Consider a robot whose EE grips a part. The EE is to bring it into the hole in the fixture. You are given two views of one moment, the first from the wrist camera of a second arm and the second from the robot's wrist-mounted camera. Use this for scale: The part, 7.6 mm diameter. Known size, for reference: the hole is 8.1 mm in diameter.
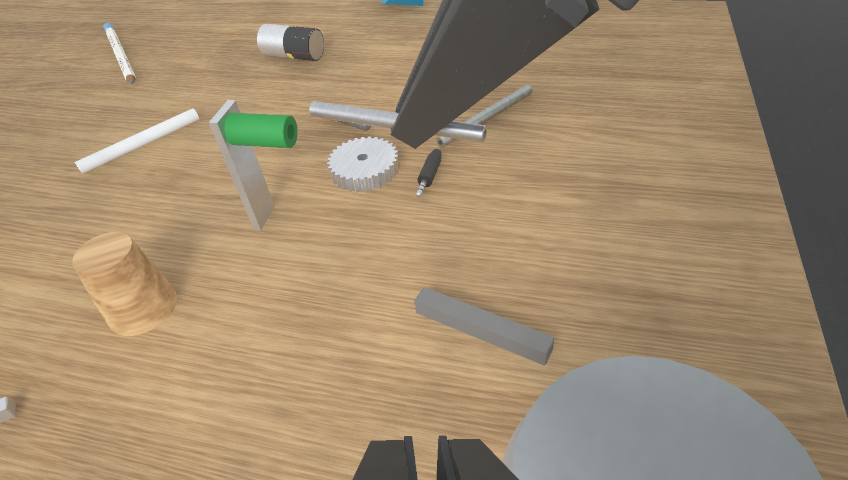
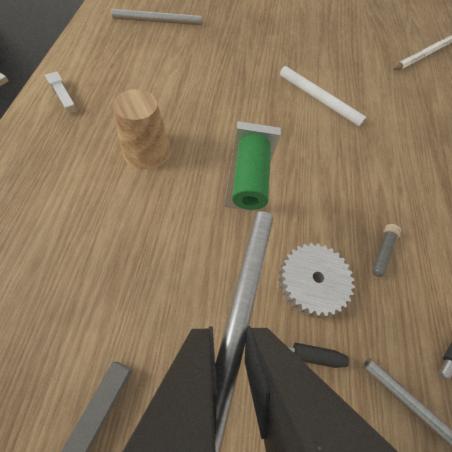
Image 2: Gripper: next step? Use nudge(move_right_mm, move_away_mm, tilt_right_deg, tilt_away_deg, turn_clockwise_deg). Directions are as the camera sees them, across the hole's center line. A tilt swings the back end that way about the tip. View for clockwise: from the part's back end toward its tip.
nudge(-6.3, 10.3, 9, 1, 0)
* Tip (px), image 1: [313, 108]
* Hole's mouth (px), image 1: [290, 132]
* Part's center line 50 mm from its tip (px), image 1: [407, 122]
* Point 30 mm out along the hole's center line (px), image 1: [346, 135]
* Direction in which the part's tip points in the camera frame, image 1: [-0.93, -0.20, 0.31]
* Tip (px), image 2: [264, 216]
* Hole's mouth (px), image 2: [250, 201]
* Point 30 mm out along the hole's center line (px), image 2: [244, 263]
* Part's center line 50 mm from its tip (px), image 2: [231, 348]
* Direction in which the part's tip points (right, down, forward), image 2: [0.26, -0.86, 0.45]
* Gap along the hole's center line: 13.3 mm
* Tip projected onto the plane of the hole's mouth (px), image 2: [265, 189]
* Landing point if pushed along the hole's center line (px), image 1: [288, 107]

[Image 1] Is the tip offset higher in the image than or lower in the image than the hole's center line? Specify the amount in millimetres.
Higher, 11.8 mm

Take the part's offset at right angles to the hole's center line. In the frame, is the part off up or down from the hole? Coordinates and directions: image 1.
up
